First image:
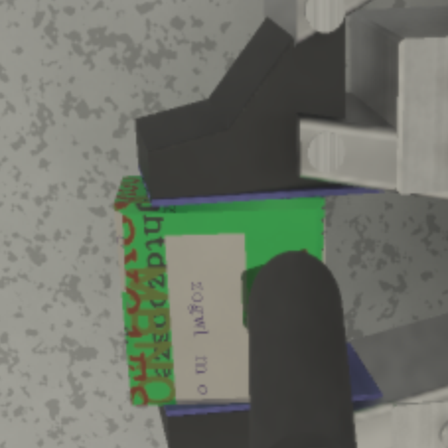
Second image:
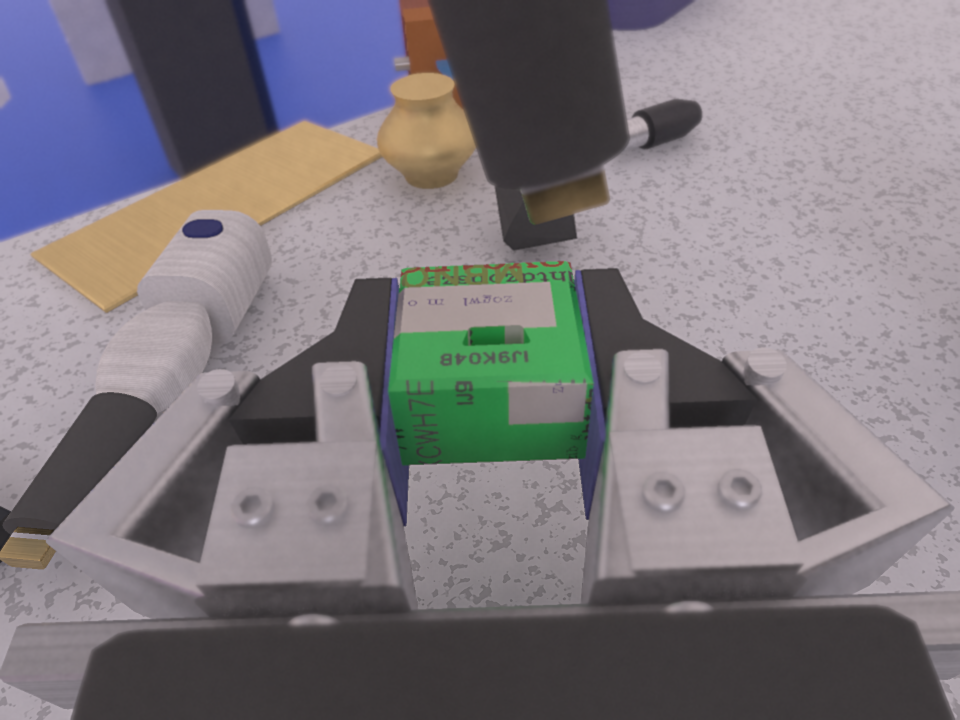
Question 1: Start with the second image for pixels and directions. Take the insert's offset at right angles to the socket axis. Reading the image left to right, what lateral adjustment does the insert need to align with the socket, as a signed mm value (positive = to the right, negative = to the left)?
-8.4 mm
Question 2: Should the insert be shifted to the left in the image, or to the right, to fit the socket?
It should be shifted to the left.
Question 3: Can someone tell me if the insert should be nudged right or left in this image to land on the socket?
It should be nudged left.
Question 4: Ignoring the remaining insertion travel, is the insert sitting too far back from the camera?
No.
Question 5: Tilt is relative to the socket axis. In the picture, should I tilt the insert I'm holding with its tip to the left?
Yes
